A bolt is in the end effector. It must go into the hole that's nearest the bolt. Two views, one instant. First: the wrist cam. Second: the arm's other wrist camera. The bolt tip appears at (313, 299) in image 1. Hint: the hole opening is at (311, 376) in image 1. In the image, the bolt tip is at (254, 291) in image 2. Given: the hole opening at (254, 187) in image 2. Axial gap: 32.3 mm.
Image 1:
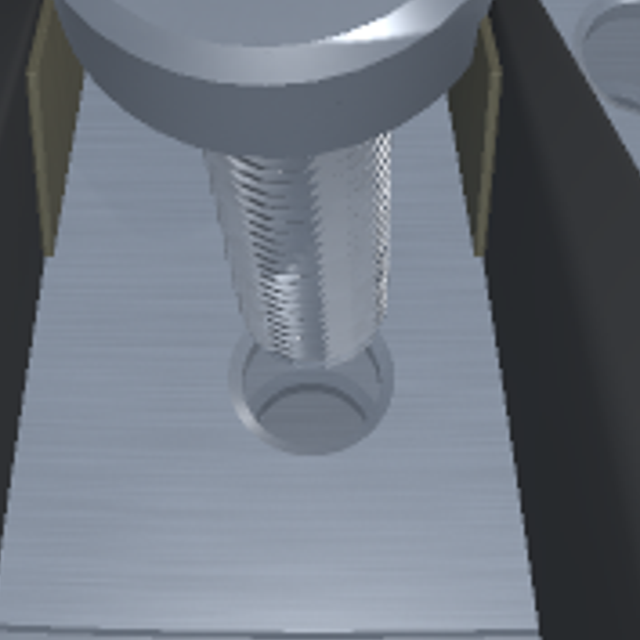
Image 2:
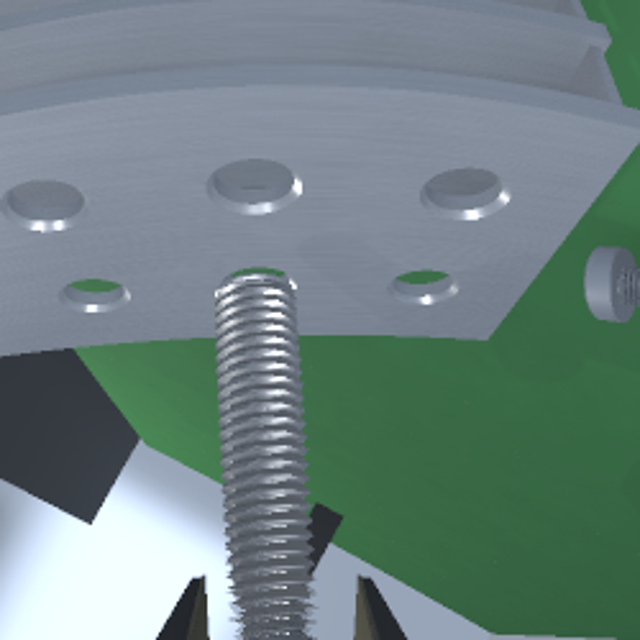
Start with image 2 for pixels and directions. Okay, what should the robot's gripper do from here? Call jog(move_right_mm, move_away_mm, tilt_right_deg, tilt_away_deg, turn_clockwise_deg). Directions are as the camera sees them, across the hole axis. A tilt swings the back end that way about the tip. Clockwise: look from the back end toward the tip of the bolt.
jog(0.2, -0.3, -2, 2, 0)
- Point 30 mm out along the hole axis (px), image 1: (311, 307)
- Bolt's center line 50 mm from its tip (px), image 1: (297, 142)
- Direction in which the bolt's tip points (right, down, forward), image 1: [0.06, 0.49, 0.87]
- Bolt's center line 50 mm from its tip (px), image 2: (265, 489)
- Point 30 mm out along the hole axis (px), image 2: (255, 283)
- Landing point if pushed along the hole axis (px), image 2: (253, 188)
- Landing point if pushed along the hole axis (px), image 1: (312, 374)
